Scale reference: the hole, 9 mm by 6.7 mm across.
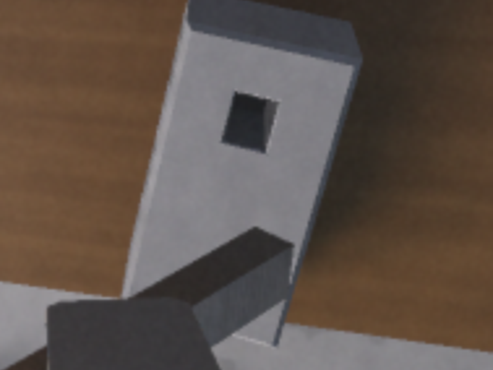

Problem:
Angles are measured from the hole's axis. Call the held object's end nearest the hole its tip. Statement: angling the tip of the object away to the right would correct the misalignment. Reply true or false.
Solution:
false
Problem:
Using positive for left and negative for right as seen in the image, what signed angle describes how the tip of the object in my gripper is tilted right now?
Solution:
-33°
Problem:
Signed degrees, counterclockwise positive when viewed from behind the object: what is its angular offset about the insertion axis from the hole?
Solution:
+7
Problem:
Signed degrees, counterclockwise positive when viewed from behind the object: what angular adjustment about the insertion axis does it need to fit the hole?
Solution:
-7
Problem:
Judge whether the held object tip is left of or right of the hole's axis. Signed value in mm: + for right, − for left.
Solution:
2
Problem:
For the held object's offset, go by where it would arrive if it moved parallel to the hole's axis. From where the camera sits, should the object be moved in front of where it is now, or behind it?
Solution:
in front
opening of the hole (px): [250, 122]
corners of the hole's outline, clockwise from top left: [235, 91], [279, 102], [265, 152], [222, 142]
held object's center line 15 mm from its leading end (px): [204, 302]
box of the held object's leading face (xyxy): [254, 229, 292, 290]
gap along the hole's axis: 34 mm
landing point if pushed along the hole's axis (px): [265, 149]
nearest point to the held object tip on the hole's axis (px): [254, 227]
